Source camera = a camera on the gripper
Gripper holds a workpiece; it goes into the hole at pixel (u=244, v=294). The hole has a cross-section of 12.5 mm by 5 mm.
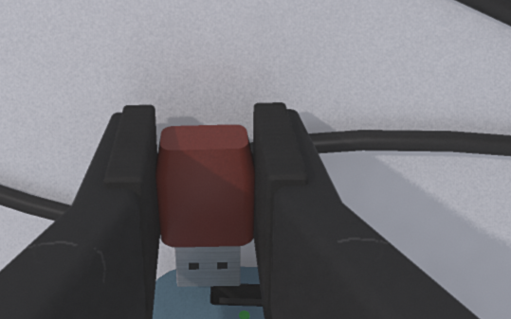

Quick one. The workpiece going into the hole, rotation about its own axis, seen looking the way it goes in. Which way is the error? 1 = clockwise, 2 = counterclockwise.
2

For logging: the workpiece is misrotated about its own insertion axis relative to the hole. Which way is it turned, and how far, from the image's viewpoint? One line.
counterclockwise 3 degrees

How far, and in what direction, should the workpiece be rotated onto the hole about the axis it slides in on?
3 degrees clockwise

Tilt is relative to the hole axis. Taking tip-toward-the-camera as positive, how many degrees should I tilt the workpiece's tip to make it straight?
3 degrees

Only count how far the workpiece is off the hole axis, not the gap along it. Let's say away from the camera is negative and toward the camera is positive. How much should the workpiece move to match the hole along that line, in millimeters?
+1 mm

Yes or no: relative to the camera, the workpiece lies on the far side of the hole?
Yes

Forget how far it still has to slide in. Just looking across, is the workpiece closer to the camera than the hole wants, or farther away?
farther away

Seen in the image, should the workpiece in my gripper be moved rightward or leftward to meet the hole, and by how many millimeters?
Rightward, 7 mm

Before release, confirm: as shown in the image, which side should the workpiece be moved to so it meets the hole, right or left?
Right
